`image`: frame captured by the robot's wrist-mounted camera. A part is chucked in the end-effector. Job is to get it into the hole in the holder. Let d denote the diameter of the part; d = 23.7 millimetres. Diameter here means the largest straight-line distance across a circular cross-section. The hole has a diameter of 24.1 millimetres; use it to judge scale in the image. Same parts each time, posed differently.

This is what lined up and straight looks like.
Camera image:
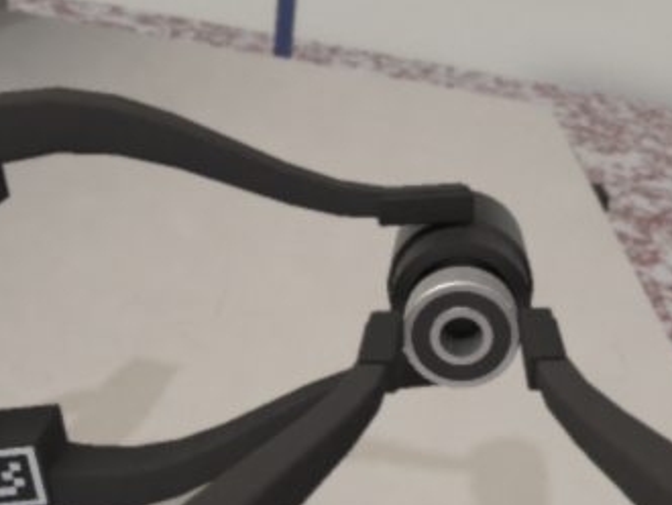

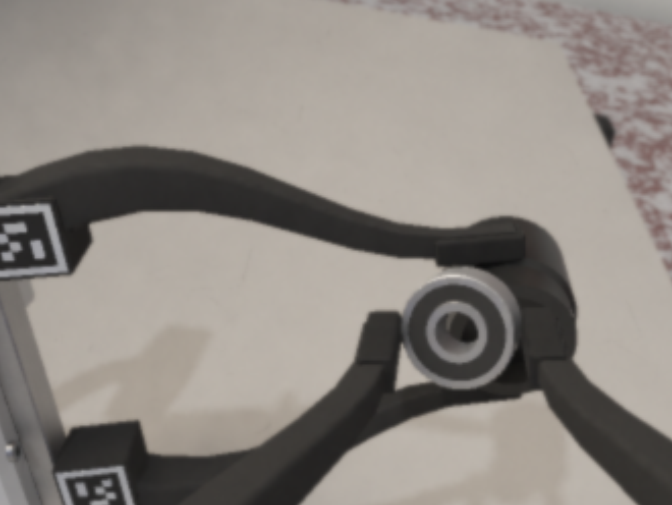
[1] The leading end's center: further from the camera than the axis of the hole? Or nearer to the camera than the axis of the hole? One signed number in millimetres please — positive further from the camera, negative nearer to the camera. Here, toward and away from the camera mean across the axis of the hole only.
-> -15
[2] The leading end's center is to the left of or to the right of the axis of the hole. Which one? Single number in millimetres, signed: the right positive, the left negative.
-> -10
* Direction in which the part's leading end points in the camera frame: [0.22, -0.20, 0.96]

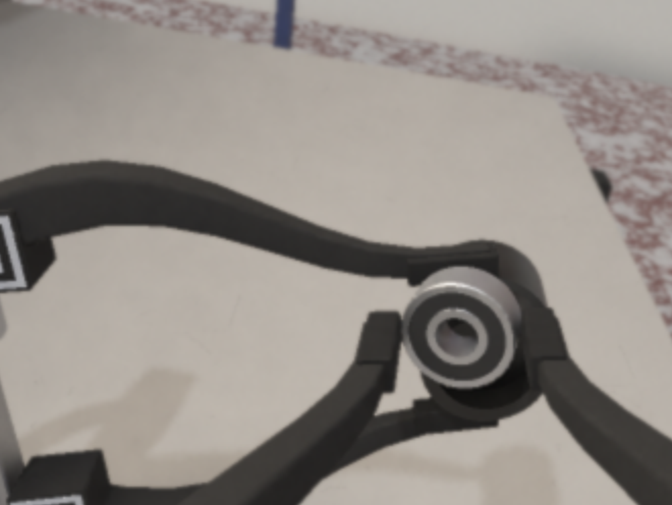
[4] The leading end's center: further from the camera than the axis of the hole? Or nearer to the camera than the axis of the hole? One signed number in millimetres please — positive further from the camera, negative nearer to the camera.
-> -16
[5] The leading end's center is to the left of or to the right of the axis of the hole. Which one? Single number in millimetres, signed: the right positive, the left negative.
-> -4
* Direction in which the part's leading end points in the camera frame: [0.22, -0.40, 0.89]

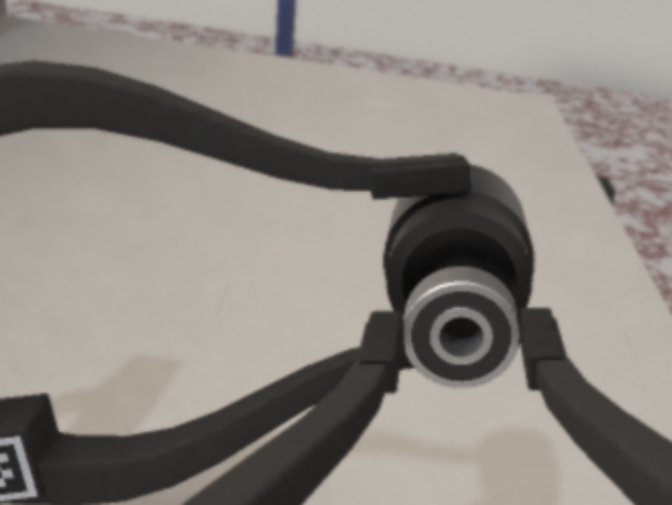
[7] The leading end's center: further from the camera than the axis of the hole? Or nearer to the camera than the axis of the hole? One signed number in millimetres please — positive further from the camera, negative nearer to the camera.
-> 8
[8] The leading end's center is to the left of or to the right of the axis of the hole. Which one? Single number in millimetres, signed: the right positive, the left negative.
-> 0
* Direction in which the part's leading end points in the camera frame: [-0.02, -0.37, 0.93]
